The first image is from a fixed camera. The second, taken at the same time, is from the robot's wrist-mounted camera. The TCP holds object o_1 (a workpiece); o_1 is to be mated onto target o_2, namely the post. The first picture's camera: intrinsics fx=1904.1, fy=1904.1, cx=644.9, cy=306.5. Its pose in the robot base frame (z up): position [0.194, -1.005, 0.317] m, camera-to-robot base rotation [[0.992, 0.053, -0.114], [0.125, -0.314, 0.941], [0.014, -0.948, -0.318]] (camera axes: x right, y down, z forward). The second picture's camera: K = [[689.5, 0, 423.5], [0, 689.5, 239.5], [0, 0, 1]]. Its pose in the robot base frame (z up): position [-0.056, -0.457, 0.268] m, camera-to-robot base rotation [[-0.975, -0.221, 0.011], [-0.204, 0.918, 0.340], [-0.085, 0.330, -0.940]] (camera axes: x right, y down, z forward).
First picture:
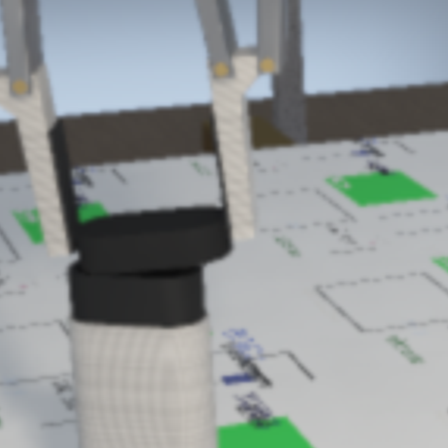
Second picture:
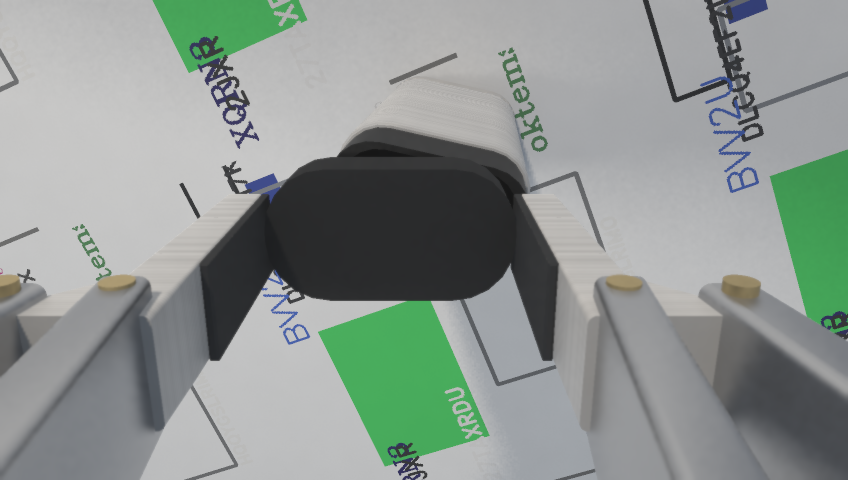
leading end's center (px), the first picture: [157, 257]
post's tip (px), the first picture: [135, 267]
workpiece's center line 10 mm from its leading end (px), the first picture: [153, 229]
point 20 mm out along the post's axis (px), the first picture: [130, 210]
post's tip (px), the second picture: [426, 204]
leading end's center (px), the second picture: [393, 219]
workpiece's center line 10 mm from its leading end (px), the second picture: [391, 232]
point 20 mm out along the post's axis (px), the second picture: [418, 232]
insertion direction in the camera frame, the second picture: [0.09, -0.33, 0.94]
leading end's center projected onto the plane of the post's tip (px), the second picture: [394, 216]
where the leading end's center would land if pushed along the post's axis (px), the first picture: [158, 264]
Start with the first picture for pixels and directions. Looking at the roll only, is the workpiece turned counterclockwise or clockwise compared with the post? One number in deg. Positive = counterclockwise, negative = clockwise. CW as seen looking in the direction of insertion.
12
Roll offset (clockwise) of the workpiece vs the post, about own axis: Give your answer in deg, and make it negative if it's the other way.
-12
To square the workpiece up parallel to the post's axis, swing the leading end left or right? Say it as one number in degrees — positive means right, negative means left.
-5
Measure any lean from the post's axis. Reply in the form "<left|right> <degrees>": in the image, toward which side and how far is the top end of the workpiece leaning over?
left 5
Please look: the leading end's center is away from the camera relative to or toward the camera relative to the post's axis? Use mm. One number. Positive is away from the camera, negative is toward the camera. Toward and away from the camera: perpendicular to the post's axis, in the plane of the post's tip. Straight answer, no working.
2
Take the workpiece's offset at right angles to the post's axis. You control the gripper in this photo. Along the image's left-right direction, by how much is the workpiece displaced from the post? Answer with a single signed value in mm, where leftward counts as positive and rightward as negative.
-8 mm
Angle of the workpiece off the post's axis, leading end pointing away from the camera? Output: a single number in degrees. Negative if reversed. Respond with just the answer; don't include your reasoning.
0
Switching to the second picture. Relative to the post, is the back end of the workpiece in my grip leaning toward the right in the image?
Yes
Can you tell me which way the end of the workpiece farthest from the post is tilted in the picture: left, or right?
Right
